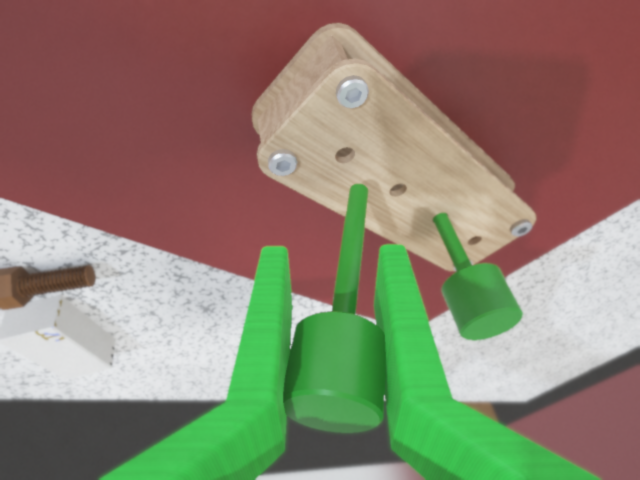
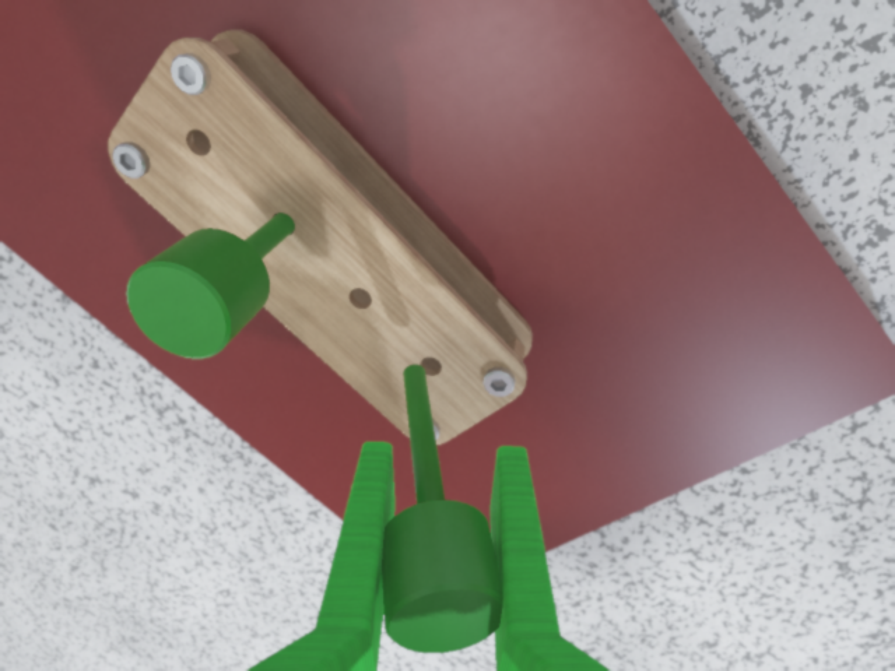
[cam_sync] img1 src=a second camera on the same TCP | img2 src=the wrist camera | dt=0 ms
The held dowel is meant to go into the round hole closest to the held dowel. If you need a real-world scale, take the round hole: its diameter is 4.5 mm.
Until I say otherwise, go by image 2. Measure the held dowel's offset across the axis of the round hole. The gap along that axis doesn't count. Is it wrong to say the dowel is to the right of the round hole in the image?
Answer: Yes

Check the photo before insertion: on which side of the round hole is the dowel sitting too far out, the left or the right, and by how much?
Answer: The left, 2.5 mm

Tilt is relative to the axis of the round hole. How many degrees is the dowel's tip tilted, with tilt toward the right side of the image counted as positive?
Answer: -18.7°

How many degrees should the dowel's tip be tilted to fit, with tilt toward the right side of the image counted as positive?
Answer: 18.7°

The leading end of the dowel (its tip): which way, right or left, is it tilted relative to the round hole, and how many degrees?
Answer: Left, 18.7°

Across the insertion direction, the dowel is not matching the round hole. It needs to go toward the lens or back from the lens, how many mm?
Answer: Back from the lens, 3.0 mm.

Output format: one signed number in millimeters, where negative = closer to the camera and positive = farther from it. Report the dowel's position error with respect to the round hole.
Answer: -3.0
